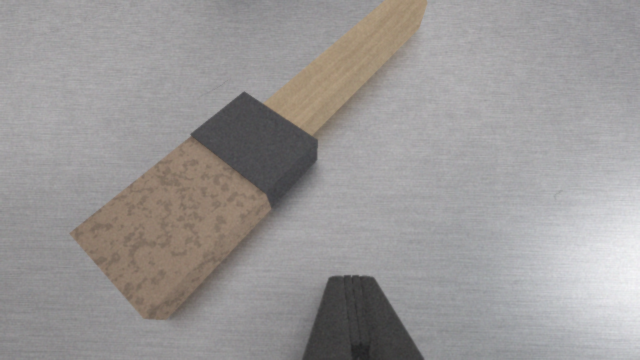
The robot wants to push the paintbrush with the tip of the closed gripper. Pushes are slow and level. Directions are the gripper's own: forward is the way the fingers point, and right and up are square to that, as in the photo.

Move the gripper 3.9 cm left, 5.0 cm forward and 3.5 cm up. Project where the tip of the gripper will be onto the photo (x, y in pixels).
(244, 119)

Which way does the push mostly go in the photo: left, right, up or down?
up

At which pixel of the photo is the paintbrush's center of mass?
(284, 122)

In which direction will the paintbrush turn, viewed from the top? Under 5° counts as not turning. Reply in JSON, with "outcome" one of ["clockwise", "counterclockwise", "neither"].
{"outcome": "clockwise"}

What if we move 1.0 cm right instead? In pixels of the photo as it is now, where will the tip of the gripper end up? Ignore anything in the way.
(383, 283)
